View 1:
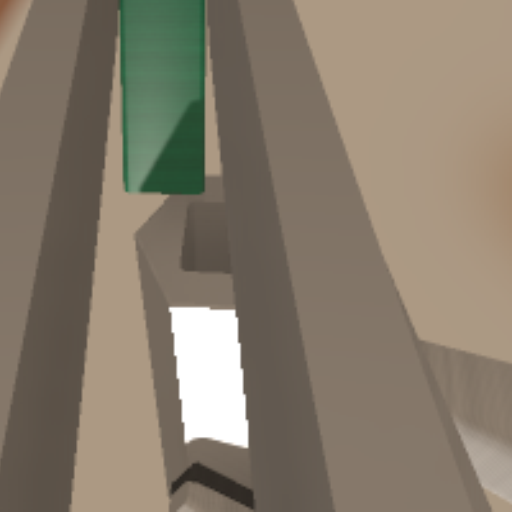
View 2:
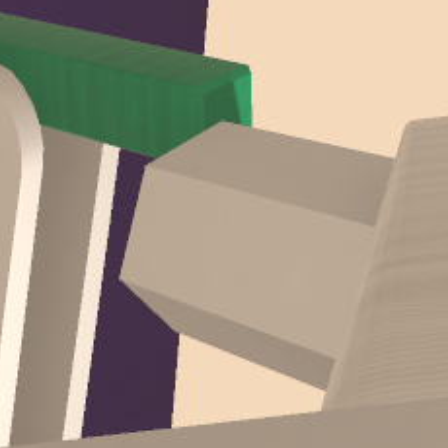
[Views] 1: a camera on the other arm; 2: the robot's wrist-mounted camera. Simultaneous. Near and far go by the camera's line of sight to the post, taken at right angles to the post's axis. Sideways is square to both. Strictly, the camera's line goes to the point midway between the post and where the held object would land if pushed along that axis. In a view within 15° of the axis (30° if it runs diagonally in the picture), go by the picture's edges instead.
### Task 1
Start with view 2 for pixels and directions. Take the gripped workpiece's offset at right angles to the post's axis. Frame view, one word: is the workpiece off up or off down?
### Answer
down

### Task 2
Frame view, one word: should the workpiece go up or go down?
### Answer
up

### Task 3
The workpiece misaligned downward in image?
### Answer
Yes

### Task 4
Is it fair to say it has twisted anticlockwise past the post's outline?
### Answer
Yes

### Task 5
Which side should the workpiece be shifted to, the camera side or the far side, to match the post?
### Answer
The far side, 1.7 mm.

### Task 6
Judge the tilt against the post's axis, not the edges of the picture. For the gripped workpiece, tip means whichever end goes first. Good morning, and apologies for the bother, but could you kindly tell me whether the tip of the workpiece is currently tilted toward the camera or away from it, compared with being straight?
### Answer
Away
